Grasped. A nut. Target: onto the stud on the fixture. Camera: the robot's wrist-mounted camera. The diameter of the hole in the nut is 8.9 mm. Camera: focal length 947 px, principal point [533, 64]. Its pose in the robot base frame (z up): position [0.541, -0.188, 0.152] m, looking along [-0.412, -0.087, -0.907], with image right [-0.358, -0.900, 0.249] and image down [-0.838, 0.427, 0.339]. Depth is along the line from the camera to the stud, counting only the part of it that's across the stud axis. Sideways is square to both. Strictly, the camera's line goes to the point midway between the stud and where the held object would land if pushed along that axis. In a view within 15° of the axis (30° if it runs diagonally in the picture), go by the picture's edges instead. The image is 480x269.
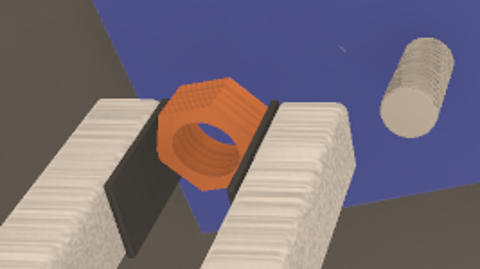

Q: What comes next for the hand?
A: Tilt the nut's tail end 8.5° nearer to the camera, pivoting on its leading end. Shift the nut 0.0207 m to the right and 0.0133 m nearer to the camera. Then push it straight on.

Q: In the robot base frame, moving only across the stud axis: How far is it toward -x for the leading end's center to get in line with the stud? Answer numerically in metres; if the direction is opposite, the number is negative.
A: 0.0080

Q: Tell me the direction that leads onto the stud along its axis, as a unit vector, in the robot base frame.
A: [-0.04, -0.31, -0.95]

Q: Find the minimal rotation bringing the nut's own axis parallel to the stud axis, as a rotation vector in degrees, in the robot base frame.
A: [6, 6, -2]

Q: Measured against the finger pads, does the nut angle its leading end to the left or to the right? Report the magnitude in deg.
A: right, 3.1°

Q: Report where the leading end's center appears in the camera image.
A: [226, 119]

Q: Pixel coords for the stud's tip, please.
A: [408, 113]

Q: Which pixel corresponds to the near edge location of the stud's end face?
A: [421, 92]

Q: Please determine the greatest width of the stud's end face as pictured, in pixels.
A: 57 px

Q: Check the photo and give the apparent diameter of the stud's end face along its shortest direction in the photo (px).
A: 49 px

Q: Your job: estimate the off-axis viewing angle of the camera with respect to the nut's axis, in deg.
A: 43.5°

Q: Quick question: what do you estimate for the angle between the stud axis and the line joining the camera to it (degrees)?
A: 30.1°

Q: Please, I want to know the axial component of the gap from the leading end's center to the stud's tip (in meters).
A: 0.0014 m

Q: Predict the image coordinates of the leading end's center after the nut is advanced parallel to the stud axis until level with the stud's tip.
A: [229, 114]

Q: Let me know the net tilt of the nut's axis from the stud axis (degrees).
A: 8.7°
